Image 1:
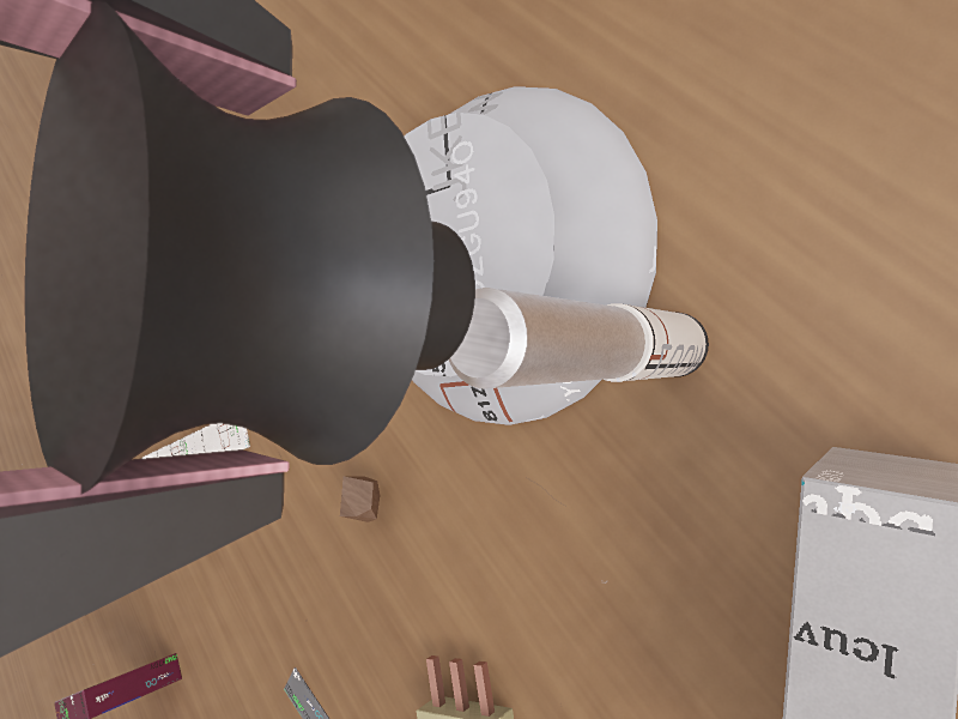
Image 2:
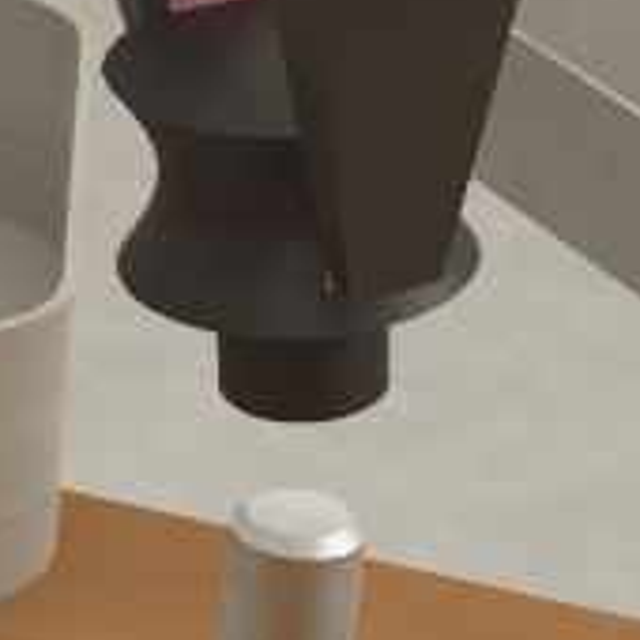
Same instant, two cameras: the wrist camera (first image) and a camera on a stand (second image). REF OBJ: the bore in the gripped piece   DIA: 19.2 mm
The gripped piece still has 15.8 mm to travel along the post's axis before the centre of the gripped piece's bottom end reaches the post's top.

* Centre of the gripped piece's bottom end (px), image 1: (424, 296)
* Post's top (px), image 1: (477, 338)
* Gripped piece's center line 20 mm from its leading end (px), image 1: (304, 282)
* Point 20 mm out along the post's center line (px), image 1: (396, 335)
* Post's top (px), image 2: (299, 513)
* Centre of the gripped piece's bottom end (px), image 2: (304, 383)
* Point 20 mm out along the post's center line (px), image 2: (315, 375)
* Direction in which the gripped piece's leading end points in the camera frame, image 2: [-0.01, 0.86, 0.51]
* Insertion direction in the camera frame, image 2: [-0.15, 0.88, 0.45]
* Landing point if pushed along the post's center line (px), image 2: (292, 491)
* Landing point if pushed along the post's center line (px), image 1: (485, 303)

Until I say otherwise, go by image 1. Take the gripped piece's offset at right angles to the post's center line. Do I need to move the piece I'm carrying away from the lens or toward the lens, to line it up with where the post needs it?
I need to move it away from the lens.

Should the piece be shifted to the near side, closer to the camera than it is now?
No

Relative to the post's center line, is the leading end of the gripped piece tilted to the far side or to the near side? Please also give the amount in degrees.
8° to the near side

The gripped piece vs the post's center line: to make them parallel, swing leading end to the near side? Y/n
No

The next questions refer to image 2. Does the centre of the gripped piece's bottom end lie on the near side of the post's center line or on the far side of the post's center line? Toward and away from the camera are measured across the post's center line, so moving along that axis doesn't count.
Far side

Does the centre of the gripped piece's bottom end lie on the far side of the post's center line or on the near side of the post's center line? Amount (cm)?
0.61 cm to the far side
